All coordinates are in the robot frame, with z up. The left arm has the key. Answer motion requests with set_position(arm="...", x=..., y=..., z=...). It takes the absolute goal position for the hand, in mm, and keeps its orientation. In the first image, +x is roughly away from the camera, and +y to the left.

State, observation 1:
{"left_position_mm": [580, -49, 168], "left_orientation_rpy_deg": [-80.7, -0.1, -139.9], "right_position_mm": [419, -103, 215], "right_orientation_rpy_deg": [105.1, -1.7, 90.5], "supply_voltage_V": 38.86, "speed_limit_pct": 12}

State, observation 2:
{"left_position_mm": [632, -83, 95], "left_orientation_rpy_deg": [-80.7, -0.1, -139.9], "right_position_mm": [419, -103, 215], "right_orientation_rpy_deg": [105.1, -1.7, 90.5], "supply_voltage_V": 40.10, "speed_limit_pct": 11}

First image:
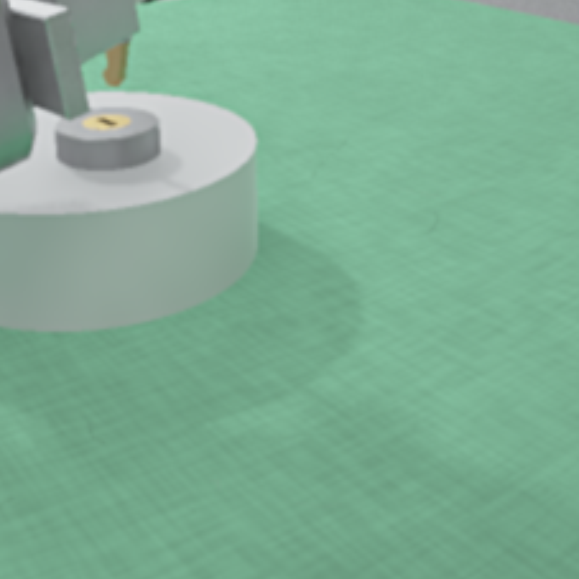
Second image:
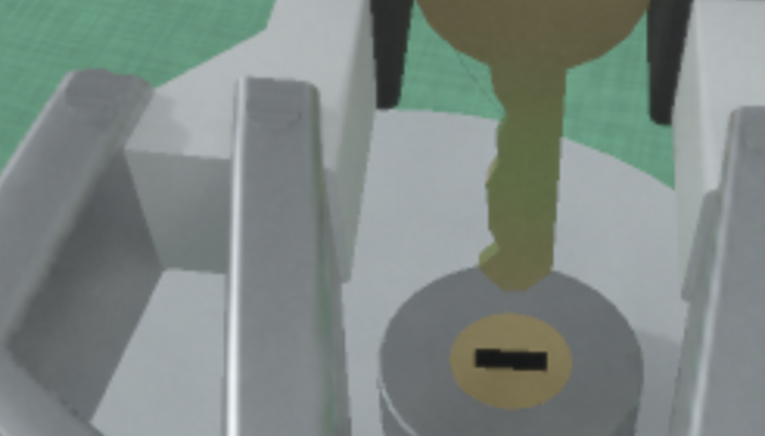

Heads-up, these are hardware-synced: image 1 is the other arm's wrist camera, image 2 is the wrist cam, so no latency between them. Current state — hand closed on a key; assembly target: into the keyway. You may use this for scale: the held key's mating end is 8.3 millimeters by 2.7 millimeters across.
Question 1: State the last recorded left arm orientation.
[-80.7, -0.1, -139.9]

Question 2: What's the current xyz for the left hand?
[632, -83, 95]

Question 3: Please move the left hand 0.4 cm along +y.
set_position(arm="left", x=632, y=-79, z=95)

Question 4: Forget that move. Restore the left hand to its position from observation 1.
set_position(arm="left", x=580, y=-49, z=168)
